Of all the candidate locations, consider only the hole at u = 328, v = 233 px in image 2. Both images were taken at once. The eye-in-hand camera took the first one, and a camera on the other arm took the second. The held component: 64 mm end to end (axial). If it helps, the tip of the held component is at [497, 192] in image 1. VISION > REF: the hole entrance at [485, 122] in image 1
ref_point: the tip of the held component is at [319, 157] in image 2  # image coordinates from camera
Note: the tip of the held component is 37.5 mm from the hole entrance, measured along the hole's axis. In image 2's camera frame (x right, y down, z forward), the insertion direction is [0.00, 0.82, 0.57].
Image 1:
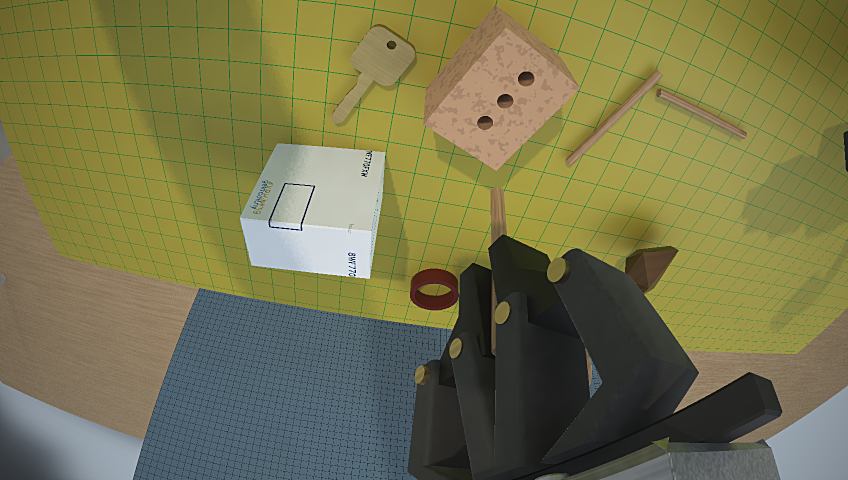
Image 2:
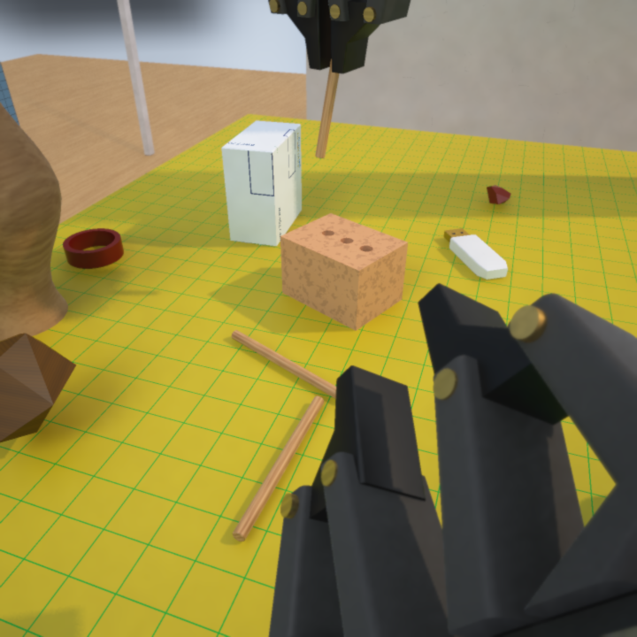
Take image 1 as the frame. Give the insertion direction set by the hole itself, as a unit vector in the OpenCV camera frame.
[0.02, -0.71, 0.70]
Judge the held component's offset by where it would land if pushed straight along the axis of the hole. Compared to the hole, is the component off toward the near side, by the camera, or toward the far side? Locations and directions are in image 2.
Toward the near side, 0.7 mm.
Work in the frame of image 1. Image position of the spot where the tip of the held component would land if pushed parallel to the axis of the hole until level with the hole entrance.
[487, 132]
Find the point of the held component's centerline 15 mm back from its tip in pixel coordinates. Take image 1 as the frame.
[498, 218]
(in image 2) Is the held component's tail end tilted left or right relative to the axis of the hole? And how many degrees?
right, 9°
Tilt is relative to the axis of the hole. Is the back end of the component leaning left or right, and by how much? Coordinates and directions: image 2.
Right, 9°
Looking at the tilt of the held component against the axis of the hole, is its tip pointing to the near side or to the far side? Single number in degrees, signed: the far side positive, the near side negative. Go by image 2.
-4
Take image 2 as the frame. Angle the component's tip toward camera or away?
away
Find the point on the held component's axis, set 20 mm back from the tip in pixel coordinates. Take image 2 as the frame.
[327, 110]
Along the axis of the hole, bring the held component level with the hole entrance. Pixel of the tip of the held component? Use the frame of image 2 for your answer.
[319, 233]
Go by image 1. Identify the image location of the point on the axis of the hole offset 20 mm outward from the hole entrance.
[489, 151]
